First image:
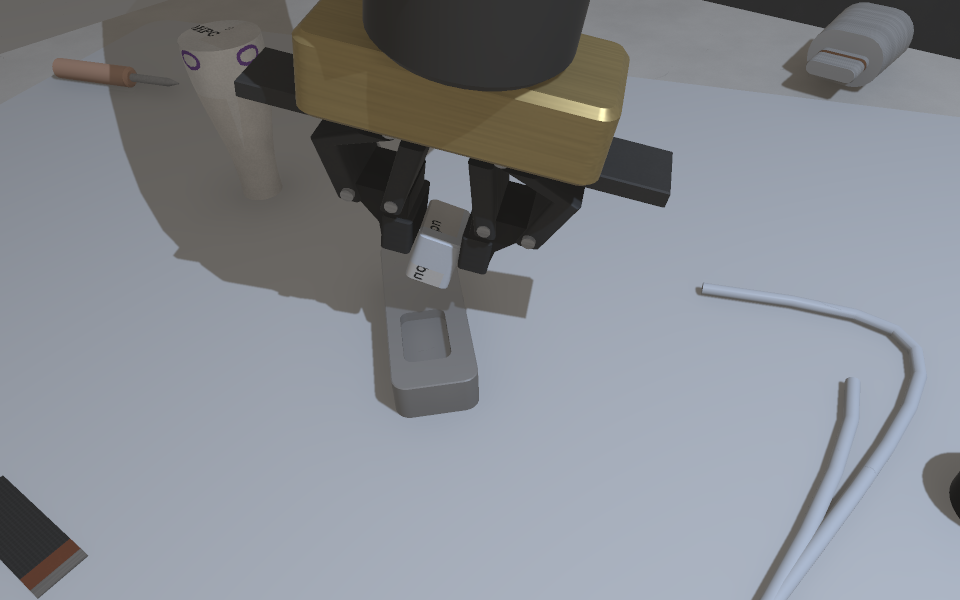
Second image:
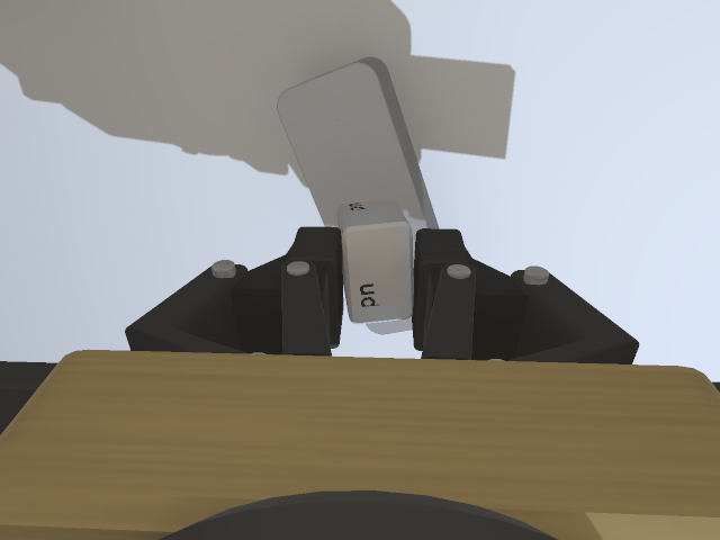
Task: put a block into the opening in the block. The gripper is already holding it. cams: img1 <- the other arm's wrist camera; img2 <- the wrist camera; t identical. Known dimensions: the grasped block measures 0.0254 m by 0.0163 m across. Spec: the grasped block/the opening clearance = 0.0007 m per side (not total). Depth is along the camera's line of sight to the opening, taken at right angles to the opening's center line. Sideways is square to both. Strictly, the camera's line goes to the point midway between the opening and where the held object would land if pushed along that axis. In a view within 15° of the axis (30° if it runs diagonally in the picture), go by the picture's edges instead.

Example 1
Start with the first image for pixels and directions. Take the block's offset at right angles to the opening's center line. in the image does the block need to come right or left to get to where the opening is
left
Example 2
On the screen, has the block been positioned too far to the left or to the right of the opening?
It has been positioned too far to the right.
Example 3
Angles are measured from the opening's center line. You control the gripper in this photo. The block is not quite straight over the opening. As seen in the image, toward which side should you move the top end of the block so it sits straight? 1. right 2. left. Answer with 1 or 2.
2
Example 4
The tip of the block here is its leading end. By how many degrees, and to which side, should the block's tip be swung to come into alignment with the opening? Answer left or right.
20 degrees, right
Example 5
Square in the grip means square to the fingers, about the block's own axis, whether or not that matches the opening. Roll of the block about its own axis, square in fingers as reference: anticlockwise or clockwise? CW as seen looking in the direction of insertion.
Anticlockwise
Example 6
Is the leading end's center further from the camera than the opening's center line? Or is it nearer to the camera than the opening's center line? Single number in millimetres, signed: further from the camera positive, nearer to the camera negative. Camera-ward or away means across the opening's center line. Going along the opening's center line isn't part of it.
16.1
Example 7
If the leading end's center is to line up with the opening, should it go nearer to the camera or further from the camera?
Nearer
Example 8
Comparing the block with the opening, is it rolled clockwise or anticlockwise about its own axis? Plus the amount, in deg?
17 degrees clockwise
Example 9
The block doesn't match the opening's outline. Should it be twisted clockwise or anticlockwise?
anticlockwise
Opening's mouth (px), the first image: (424, 334)
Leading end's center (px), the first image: (431, 264)
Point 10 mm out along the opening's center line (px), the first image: (422, 315)
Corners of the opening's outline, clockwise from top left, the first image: (399, 313), (443, 308), (452, 357), (404, 363)
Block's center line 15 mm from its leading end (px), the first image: (442, 234)
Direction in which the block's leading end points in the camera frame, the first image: [-0.32, 0.71, 0.63]
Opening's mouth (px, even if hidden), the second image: (384, 265)
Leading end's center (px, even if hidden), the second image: (369, 245)
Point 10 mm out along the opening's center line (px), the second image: (378, 280)
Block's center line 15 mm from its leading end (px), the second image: (376, 267)
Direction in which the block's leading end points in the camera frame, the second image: [-0.10, -0.39, 0.92]
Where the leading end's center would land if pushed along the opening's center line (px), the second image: (384, 217)
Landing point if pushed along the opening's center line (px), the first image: (435, 305)
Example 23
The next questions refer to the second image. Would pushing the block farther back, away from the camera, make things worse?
No
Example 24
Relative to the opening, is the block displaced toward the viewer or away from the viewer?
Toward the viewer
